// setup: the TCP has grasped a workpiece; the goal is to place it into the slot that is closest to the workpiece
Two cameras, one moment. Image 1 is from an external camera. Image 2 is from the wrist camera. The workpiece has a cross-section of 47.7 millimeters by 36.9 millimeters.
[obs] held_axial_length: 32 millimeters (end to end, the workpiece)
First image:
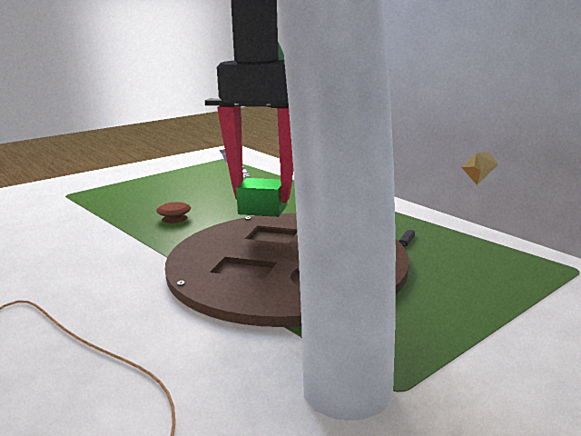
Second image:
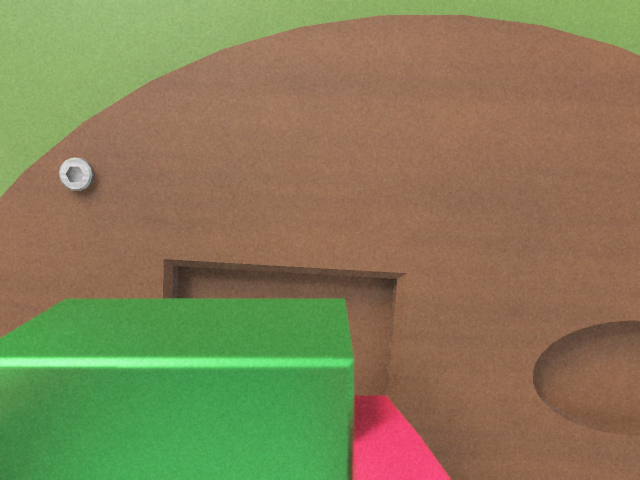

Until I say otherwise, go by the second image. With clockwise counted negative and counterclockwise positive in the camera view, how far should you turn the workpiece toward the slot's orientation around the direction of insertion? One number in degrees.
-3°

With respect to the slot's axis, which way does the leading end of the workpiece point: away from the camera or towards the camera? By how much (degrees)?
0°

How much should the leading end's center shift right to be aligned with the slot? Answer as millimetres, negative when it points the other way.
+11.1
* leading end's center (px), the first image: (262, 210)
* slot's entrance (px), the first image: (272, 234)
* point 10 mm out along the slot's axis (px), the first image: (272, 225)
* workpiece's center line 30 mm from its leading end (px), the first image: (261, 185)
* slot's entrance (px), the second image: (280, 358)
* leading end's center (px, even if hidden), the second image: (209, 399)
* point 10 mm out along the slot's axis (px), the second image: (277, 375)
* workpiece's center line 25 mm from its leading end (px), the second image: (176, 472)
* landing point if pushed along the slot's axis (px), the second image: (230, 349)
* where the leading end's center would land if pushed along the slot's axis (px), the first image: (263, 232)
